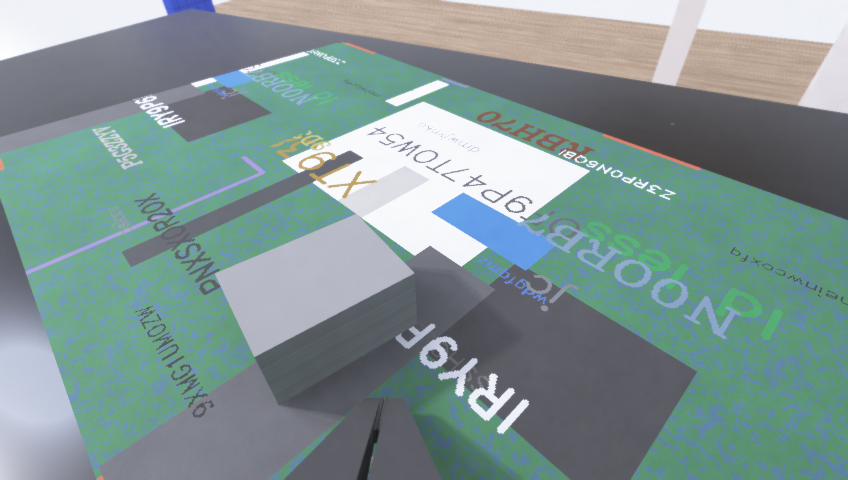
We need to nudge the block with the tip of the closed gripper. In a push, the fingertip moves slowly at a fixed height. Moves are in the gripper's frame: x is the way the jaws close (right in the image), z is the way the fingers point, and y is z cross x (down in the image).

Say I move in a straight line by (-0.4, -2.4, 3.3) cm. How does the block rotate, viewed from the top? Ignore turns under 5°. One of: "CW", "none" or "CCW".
CCW
